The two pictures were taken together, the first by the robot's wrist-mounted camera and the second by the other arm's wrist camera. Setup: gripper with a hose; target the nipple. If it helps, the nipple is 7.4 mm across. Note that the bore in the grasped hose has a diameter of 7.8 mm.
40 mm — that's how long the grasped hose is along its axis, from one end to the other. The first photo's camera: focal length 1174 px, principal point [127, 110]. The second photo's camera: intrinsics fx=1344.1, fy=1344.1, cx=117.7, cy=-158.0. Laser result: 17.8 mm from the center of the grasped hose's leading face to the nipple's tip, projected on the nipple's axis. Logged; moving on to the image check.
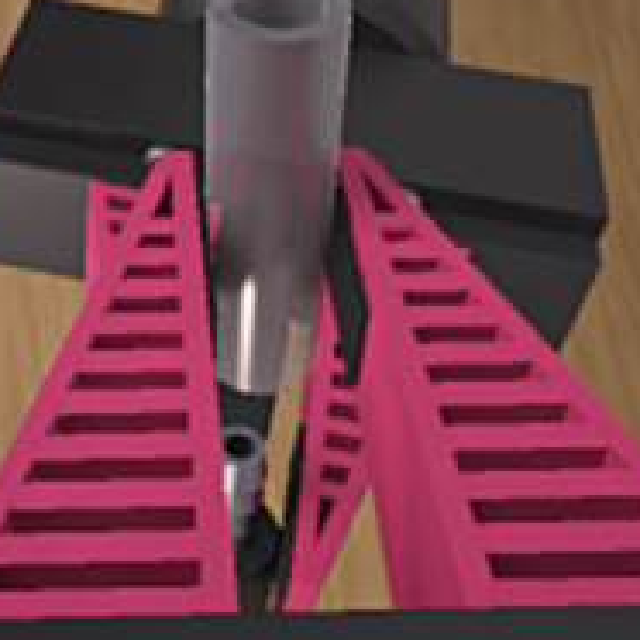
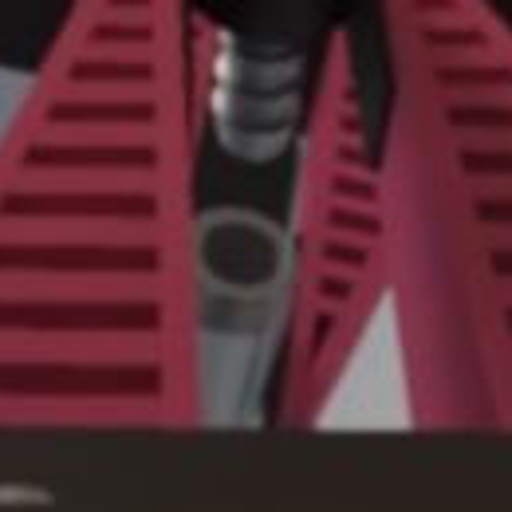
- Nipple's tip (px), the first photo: [239, 446]
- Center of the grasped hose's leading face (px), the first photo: [260, 351]
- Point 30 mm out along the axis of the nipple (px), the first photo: [272, 242]
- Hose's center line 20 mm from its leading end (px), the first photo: [269, 195]
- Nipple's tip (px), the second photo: [252, 135]
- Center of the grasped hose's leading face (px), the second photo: [240, 253]
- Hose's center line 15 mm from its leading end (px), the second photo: [216, 354]
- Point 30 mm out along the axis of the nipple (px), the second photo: [226, 359]
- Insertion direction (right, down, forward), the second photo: [0.03, -0.85, -0.53]
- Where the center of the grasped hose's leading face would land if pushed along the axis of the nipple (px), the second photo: [256, 114]
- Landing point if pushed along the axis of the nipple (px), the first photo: [241, 466]
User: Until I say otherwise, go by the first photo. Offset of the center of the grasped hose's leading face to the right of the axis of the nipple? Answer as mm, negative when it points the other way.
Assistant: 0.6
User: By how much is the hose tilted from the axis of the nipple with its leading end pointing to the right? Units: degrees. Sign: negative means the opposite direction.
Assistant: 4
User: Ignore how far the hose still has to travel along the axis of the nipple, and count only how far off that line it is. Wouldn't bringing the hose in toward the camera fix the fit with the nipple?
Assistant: No
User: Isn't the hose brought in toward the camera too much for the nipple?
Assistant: Yes
